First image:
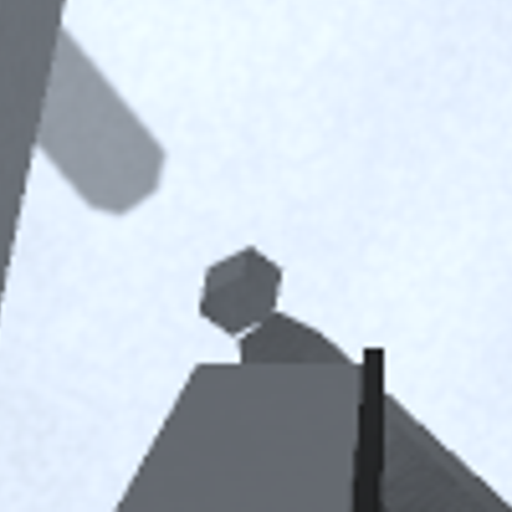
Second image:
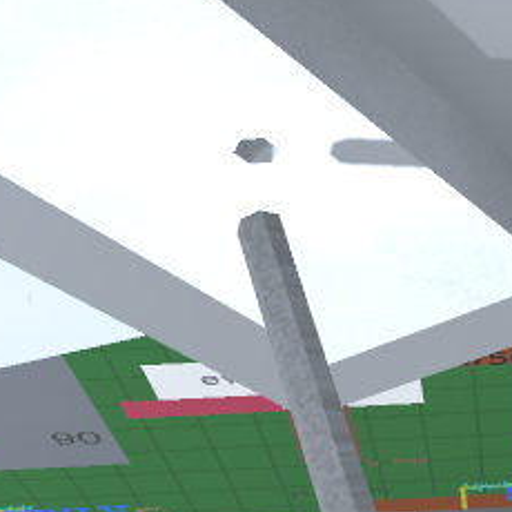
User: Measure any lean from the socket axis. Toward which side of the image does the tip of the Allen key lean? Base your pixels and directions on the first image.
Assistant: Right
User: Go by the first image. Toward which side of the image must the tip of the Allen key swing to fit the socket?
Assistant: Left
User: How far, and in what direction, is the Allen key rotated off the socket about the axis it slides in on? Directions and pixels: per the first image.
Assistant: 11 degrees counterclockwise
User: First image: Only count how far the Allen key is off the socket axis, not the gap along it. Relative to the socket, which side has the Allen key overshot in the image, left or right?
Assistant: Left
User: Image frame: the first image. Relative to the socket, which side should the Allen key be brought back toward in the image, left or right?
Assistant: Right
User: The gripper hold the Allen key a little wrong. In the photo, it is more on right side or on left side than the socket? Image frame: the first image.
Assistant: Left side
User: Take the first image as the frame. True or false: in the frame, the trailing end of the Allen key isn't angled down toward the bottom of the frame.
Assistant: True
